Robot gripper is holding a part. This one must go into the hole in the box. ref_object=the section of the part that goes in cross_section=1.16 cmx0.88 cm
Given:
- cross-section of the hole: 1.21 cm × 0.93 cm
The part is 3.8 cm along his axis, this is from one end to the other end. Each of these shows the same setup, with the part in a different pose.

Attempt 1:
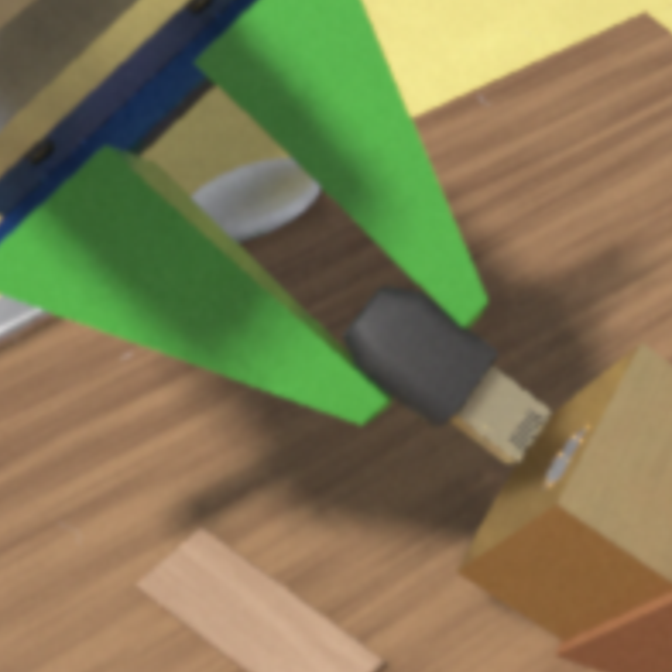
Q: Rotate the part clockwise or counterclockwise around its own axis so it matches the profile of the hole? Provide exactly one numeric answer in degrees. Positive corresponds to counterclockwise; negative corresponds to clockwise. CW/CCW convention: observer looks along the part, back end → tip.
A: 16

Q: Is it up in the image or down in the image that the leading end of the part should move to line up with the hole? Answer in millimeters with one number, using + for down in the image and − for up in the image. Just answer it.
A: -1

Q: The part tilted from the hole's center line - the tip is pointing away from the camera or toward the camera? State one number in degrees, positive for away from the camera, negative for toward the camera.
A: 5

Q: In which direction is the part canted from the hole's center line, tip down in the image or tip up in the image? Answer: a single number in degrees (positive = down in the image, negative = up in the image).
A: 3

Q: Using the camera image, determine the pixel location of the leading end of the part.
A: (529,438)

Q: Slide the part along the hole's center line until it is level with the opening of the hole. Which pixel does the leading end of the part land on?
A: (561,460)

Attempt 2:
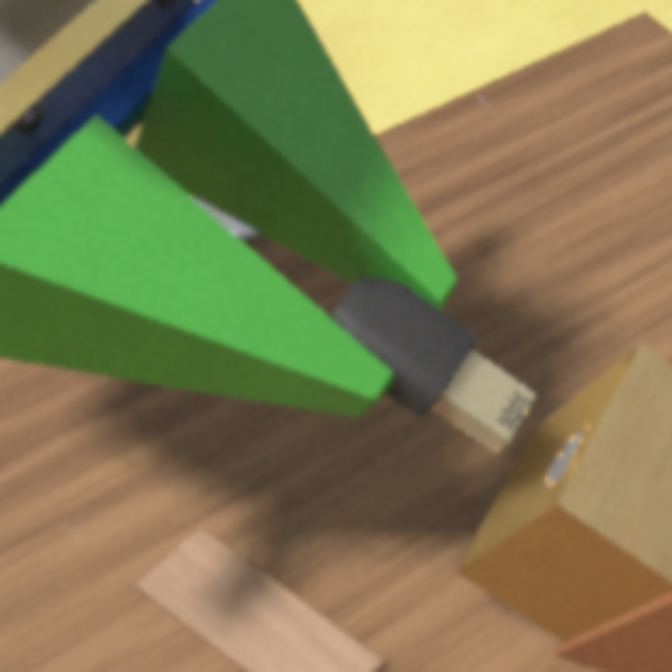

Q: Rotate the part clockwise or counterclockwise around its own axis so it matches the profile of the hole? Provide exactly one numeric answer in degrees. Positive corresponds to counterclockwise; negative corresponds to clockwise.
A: 0

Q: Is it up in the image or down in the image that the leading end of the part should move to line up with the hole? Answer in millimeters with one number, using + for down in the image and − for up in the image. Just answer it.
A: 0

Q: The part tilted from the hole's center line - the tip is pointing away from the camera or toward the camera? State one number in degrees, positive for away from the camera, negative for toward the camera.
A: 0

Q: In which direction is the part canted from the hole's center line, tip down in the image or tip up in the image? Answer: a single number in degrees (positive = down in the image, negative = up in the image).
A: 0

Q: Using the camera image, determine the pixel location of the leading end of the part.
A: (516,423)

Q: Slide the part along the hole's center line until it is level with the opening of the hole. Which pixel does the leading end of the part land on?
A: (565,458)

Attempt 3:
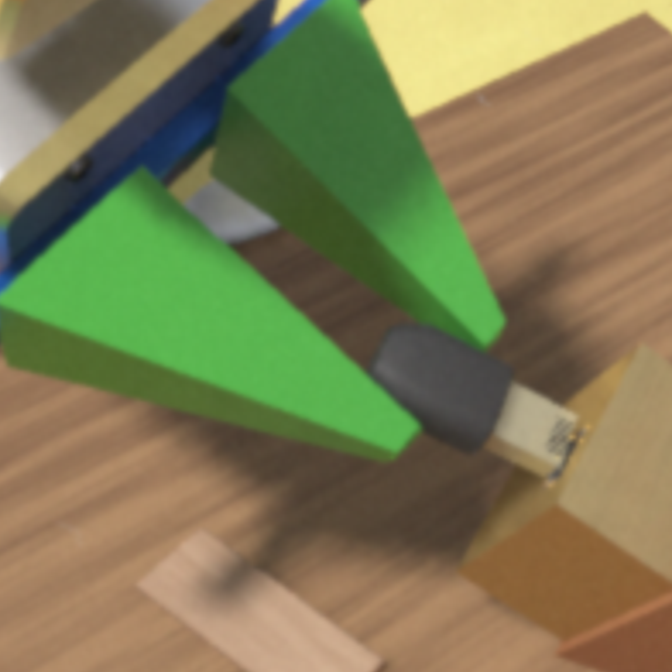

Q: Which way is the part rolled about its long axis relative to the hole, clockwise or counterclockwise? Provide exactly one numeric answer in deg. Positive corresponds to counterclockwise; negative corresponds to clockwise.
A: -2

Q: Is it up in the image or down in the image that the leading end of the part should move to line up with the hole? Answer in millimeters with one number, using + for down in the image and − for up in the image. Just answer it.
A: 1

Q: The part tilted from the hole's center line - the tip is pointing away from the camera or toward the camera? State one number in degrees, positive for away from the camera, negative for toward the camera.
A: 6

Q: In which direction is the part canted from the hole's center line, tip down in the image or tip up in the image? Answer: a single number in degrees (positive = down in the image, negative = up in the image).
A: -8

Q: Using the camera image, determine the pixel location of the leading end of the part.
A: (561,446)

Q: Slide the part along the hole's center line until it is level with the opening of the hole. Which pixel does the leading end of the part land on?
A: (568,451)

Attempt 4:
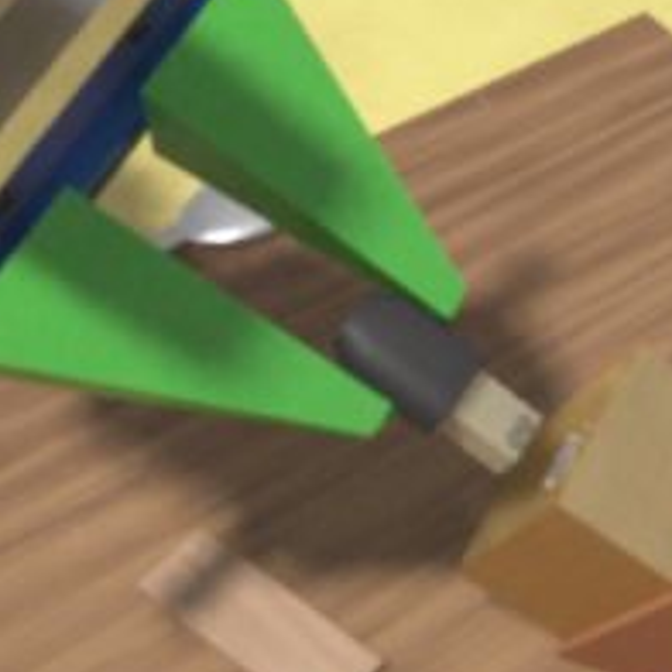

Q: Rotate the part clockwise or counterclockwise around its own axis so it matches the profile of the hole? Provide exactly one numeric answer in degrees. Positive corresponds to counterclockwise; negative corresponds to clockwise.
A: -4

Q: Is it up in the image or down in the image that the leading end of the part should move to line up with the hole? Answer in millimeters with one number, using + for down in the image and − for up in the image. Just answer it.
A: -3

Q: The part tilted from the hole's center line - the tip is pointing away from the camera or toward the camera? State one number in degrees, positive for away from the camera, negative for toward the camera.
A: 0

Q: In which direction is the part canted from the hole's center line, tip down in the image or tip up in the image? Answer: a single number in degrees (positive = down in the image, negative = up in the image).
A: 3

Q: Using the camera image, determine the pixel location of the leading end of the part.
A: (521,446)

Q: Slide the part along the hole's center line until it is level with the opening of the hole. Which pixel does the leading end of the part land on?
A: (558,472)

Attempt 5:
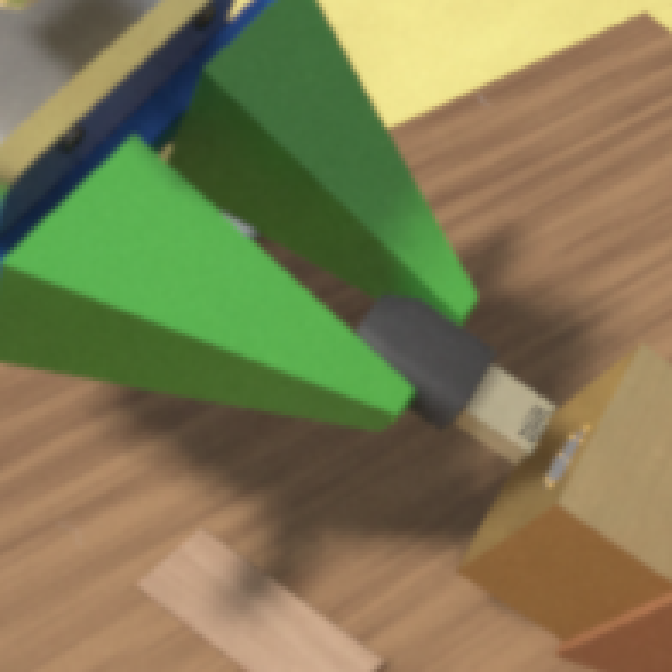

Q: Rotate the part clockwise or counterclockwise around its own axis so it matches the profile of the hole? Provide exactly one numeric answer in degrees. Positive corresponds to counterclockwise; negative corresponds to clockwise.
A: 0

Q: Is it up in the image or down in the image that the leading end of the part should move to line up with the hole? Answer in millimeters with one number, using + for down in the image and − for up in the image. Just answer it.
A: 0

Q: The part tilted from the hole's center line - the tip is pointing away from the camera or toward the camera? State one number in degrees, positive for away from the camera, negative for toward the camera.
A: -1

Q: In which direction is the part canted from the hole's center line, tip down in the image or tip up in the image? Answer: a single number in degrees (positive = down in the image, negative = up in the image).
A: -1

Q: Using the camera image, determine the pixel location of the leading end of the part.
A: (536,436)

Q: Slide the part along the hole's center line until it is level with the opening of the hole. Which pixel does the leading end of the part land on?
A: (563,454)

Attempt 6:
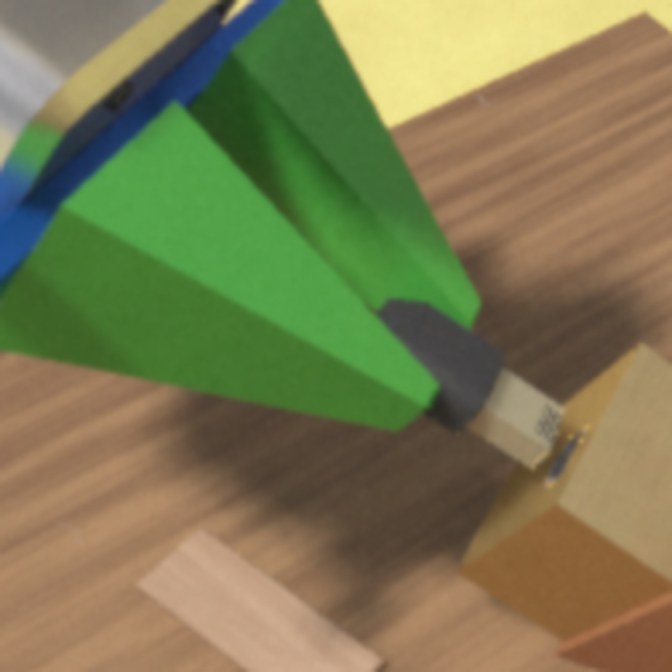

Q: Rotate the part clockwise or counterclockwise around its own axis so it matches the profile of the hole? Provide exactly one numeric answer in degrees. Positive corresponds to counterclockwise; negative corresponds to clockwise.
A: -15

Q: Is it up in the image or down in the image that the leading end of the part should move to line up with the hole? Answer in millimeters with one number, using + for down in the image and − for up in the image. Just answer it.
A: 1

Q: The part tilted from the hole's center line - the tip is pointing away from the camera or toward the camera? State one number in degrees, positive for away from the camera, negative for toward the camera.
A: 2

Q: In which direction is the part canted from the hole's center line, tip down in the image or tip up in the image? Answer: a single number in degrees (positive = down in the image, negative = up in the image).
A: -2

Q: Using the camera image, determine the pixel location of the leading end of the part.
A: (548,438)

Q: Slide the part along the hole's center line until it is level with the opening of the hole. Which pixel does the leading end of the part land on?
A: (570,453)

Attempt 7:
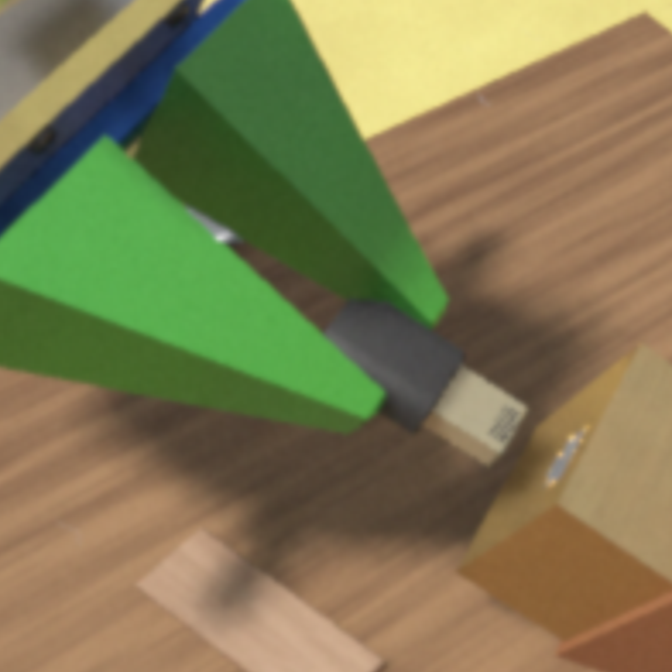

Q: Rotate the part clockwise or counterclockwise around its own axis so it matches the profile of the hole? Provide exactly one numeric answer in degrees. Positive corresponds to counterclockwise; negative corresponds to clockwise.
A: 0

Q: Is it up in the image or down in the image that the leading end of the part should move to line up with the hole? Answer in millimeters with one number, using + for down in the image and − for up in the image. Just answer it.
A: -3

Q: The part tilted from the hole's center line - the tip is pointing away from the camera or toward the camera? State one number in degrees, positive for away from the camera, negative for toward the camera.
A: -4

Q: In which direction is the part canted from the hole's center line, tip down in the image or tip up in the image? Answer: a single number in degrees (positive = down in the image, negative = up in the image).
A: -2

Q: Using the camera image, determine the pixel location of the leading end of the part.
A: (508,437)

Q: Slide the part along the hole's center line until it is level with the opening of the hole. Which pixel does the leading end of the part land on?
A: (553,467)

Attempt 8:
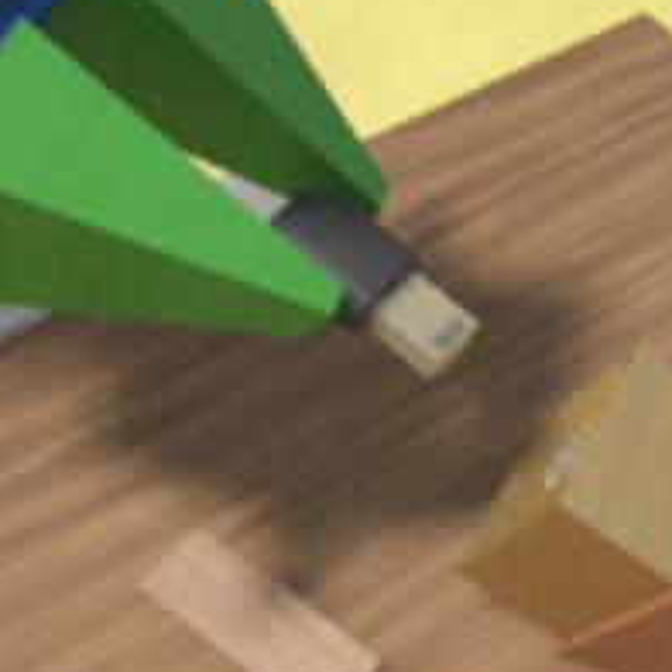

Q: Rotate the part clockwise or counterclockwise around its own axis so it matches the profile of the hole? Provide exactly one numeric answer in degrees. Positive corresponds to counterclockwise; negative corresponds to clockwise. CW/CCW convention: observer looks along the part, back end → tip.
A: 1

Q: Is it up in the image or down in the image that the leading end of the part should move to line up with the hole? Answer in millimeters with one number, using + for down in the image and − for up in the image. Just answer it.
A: 4

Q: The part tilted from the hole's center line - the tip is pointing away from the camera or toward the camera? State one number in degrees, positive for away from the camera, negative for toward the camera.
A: -12

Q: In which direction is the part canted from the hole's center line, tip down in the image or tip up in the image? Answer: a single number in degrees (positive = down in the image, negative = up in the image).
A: 4

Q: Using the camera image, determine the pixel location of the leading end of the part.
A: (455,351)

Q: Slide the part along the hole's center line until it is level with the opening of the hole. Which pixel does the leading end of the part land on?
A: (583,442)
